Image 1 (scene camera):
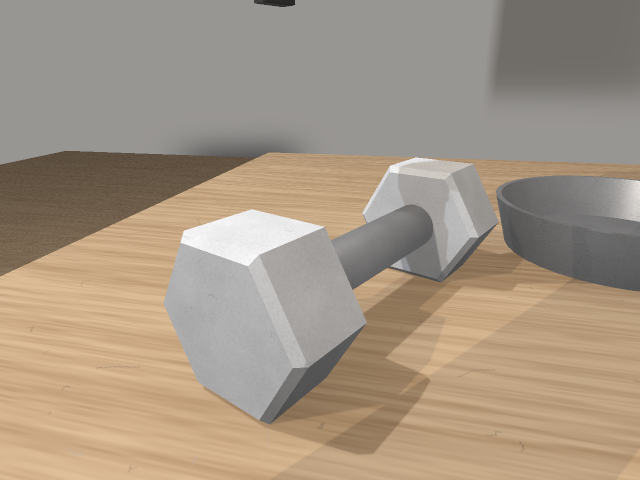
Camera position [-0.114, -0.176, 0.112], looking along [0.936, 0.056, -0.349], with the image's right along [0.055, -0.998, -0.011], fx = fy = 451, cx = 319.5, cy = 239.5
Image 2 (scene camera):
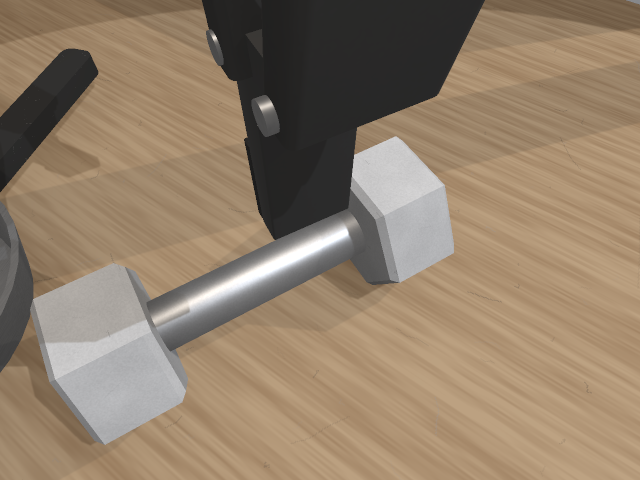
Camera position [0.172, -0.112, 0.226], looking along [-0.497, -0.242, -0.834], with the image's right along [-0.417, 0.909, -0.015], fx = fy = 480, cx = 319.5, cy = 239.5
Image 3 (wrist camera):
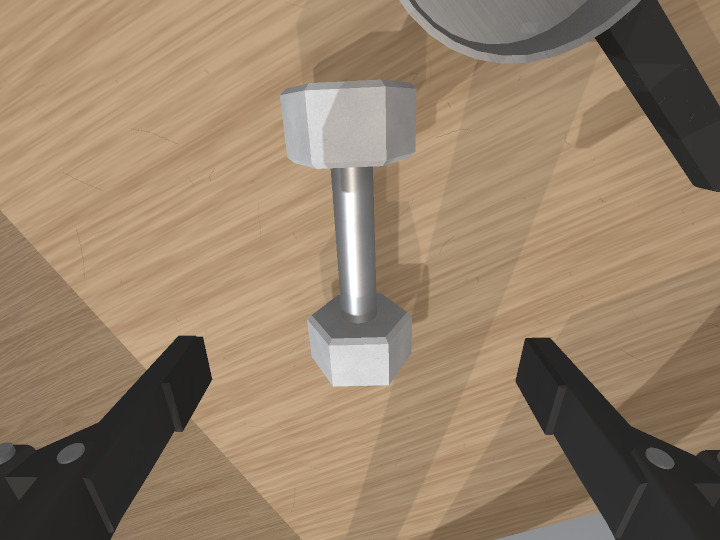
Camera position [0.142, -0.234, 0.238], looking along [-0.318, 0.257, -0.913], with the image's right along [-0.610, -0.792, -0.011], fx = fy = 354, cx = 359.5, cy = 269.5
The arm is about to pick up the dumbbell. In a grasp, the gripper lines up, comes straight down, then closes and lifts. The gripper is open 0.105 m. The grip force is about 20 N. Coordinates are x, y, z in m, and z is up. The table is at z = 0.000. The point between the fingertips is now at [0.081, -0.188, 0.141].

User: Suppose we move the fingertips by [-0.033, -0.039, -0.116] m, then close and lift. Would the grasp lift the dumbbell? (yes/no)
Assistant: no
